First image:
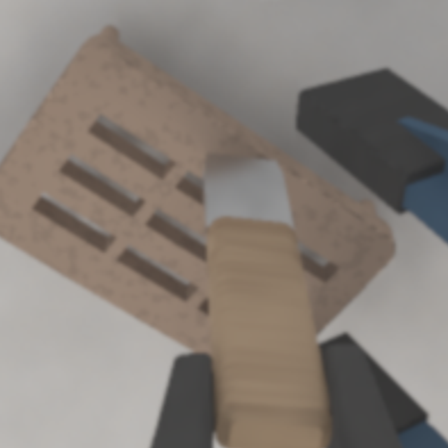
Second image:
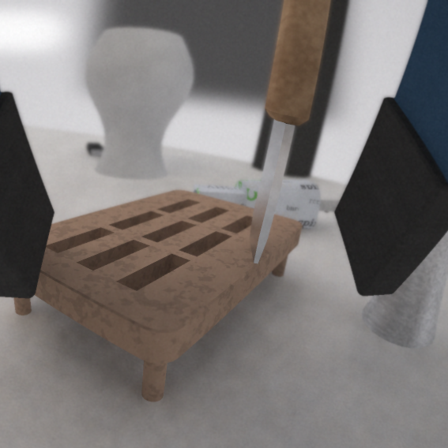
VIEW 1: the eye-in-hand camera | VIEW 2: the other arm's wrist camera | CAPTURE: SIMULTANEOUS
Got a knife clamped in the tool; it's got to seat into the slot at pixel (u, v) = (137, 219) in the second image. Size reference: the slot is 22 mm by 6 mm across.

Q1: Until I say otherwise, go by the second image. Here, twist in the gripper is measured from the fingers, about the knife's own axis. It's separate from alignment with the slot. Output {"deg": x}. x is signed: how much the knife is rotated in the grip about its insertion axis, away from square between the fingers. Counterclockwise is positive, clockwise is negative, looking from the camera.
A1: {"deg": -12}
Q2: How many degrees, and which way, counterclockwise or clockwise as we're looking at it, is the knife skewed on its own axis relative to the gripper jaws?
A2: 12 degrees clockwise
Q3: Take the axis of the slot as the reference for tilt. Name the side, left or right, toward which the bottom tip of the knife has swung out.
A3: left
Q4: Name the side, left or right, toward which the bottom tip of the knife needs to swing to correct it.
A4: right
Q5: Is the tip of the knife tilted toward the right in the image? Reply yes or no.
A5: no
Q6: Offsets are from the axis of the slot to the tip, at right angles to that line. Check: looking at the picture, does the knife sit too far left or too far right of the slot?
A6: Too far right
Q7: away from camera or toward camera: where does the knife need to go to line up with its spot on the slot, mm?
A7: away from camera, 16.9 mm
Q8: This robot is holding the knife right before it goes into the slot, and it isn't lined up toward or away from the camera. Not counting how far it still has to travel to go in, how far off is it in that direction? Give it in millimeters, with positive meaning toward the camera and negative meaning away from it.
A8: +16.9 mm
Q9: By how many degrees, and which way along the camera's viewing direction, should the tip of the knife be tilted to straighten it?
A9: 3° toward the camera
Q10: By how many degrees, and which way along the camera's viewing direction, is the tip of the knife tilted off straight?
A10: 3° away from the camera
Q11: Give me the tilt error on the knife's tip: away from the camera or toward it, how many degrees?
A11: Away from the camera, 3°
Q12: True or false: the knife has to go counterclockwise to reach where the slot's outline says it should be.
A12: False.
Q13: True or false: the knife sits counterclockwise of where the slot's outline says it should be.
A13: True.
